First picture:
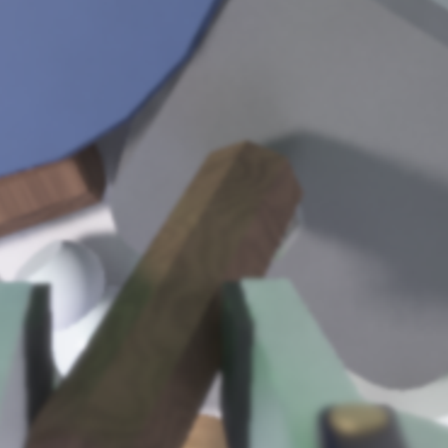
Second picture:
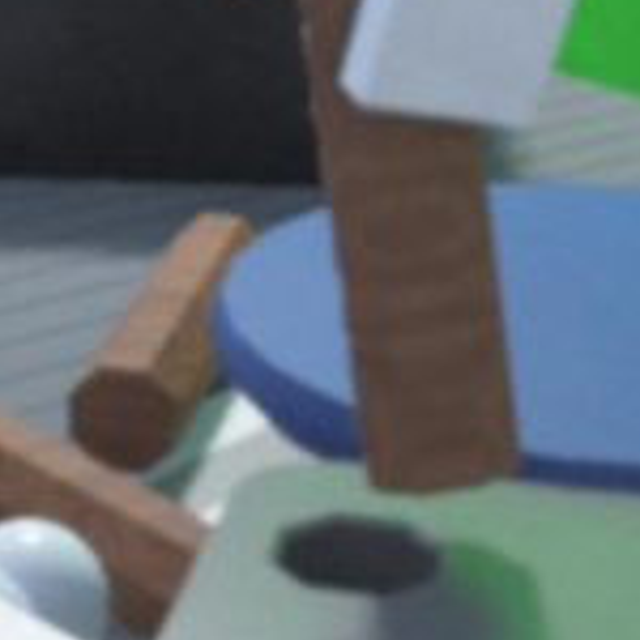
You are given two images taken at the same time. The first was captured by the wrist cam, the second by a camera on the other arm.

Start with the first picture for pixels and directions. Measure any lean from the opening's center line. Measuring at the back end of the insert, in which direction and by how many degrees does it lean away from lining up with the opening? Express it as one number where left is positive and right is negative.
+14.2°
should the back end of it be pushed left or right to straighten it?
right
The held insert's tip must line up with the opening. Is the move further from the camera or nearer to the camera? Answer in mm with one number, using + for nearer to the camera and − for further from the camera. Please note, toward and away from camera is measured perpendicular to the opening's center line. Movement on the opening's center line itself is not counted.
-9
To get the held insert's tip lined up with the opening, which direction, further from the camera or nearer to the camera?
further
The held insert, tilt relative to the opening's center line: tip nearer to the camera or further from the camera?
nearer
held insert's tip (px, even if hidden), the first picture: (251, 186)
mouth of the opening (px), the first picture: (246, 217)
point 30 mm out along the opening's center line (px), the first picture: (243, 307)
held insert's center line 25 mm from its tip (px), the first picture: (203, 272)
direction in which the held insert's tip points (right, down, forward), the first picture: [0.35, -0.55, 0.76]
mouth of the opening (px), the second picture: (357, 553)
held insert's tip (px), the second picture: (443, 476)
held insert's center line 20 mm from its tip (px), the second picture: (417, 282)
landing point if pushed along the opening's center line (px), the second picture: (438, 544)
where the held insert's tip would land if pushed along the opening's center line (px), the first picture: (251, 167)
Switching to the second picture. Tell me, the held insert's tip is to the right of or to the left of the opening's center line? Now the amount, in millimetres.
8 mm right
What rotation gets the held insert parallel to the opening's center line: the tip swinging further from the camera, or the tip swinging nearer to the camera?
further
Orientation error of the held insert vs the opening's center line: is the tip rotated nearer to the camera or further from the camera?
nearer
